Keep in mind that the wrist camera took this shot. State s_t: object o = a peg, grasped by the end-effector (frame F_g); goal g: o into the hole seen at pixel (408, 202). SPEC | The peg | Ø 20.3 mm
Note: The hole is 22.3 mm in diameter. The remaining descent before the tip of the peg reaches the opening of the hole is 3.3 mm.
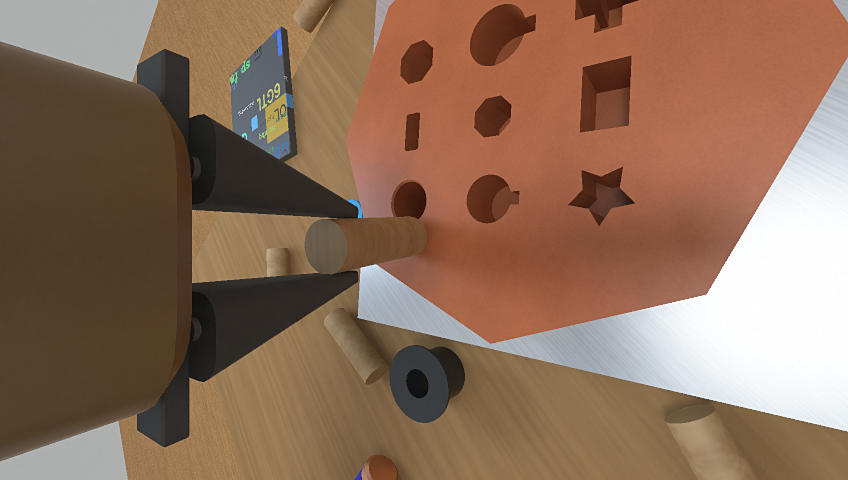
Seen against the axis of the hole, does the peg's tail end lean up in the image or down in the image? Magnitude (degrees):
down, 6 degrees

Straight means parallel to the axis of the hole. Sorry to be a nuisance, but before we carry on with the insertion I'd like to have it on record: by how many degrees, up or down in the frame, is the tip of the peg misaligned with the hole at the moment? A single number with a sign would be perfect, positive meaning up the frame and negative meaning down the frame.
+6°

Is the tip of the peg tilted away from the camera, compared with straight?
Yes

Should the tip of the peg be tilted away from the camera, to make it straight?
No

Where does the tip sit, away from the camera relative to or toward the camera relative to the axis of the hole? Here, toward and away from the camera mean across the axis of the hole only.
toward

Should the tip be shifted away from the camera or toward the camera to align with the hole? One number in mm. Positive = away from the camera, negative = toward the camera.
7.1
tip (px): (409, 236)
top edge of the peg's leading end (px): (411, 216)
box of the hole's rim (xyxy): [392, 181, 425, 223]
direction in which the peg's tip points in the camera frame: [0.46, -0.07, 0.88]
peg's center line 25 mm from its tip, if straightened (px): (375, 233)
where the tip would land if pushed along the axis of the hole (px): (413, 236)
